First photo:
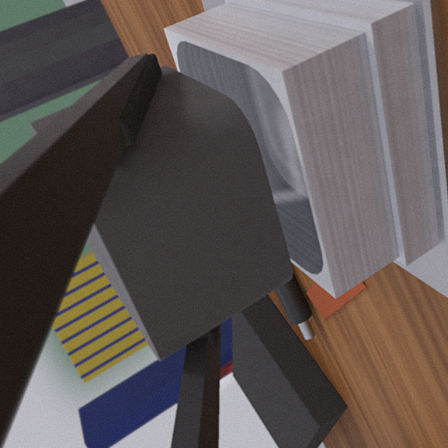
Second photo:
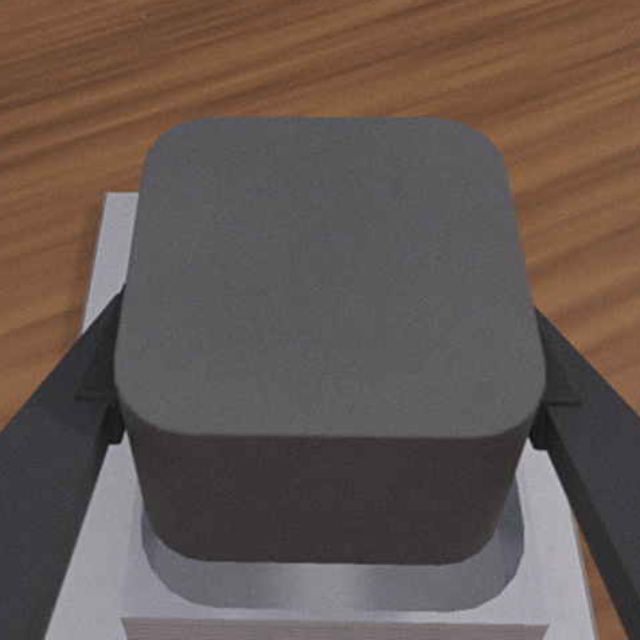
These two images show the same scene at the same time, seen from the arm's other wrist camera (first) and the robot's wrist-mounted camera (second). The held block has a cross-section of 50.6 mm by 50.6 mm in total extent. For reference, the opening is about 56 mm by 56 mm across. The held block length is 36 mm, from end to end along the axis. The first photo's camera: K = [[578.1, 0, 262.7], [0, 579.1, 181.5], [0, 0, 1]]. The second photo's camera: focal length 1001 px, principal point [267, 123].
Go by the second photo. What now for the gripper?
It's lined up and straight, so slide it straight in.
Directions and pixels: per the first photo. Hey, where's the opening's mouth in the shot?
[245, 156]
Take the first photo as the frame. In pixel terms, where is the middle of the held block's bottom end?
[223, 170]
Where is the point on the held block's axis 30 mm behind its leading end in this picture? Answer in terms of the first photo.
[114, 227]
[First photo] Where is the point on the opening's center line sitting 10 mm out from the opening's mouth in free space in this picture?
[211, 173]
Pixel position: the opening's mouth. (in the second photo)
[329, 423]
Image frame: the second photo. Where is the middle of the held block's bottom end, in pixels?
[320, 396]
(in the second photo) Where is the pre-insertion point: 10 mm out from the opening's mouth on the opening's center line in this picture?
[330, 390]
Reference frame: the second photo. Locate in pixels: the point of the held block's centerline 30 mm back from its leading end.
[324, 280]
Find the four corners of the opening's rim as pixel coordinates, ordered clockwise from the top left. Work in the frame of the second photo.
[168, 277], [484, 279], [538, 613], [130, 606]
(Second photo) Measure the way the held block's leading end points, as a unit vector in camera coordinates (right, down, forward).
[0.02, 0.71, 0.70]
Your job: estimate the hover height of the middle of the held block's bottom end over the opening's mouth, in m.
0.0062 m
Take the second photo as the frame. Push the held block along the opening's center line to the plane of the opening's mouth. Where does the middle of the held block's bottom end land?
[319, 417]
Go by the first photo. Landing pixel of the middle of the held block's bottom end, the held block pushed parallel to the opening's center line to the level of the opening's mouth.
[244, 160]
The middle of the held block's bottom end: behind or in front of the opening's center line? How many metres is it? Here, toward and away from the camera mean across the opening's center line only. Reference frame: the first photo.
behind, 0.0017 m
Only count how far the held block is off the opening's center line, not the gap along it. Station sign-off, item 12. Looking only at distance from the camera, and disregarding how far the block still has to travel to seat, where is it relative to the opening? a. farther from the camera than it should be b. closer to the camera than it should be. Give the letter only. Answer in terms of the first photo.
a
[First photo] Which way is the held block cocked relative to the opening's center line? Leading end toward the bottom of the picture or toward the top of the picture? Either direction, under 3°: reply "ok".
ok
